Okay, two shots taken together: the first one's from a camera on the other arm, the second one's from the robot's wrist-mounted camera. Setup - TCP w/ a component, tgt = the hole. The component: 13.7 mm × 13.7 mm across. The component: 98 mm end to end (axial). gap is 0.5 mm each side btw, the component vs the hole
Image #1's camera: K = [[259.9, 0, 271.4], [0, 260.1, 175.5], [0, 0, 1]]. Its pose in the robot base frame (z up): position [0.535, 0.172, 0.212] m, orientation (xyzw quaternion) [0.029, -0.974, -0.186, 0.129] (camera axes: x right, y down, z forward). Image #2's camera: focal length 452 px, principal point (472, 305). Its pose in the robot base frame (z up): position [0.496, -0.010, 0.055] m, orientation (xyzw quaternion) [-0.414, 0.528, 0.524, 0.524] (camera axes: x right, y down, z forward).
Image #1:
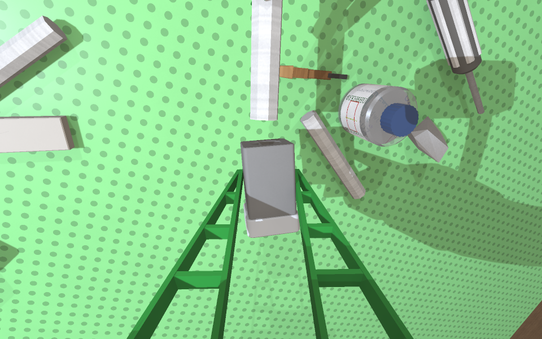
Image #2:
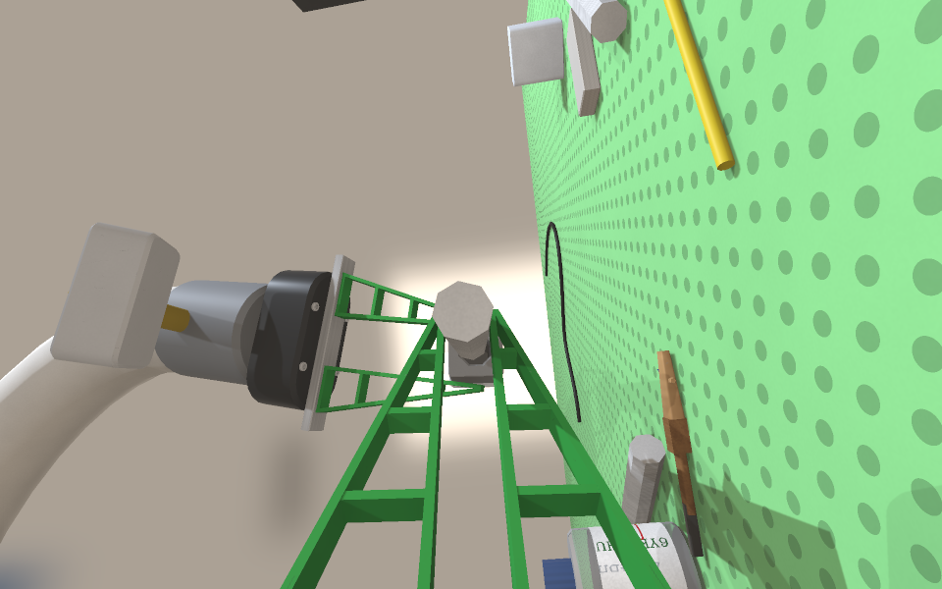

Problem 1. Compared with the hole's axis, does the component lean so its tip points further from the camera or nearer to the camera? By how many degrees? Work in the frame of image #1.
0.7 degrees further

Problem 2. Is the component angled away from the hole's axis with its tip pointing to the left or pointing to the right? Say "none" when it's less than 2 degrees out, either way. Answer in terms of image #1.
left

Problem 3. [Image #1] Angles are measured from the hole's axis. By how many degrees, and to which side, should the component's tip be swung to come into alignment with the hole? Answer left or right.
5.4 degrees, right

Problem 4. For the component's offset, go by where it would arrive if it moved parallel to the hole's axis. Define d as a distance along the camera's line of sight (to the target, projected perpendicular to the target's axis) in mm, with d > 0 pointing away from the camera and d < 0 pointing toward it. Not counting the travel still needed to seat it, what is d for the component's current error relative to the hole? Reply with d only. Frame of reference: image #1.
-2

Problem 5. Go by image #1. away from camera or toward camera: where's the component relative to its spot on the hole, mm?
toward camera, 2 mm
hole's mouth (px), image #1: (265, 142)
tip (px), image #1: (264, 119)
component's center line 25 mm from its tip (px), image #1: (265, 67)
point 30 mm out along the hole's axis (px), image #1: (261, 84)
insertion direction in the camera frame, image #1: [0.06, 0.96, 0.27]
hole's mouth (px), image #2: (475, 348)
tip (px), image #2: (470, 343)
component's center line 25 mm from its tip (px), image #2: (469, 338)
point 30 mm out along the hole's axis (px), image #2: (476, 337)
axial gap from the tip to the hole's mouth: 12 mm
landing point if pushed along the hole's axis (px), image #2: (470, 348)
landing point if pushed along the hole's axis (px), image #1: (265, 143)

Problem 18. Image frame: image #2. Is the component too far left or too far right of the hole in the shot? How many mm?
Left, 2 mm

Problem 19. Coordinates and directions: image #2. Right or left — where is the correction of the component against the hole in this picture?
Right
